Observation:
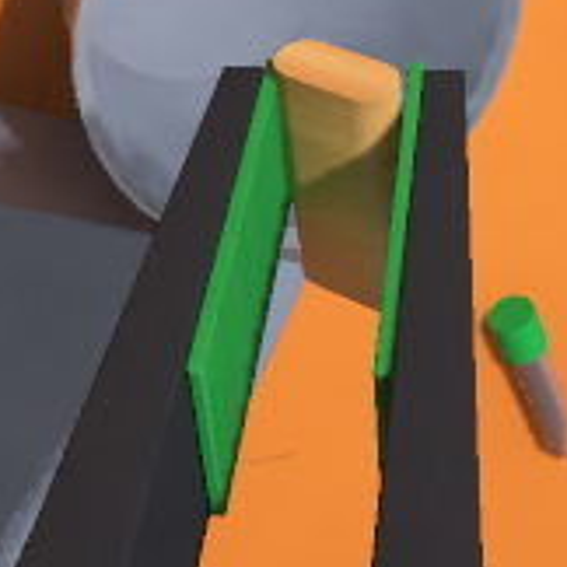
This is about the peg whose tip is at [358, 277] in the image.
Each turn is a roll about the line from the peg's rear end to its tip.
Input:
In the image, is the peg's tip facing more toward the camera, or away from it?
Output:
away

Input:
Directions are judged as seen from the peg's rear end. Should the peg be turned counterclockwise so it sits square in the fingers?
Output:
yes

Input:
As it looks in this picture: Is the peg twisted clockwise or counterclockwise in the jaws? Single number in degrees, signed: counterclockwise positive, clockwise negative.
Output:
-29

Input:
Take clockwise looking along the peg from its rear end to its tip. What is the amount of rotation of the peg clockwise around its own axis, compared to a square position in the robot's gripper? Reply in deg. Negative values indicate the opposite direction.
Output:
29
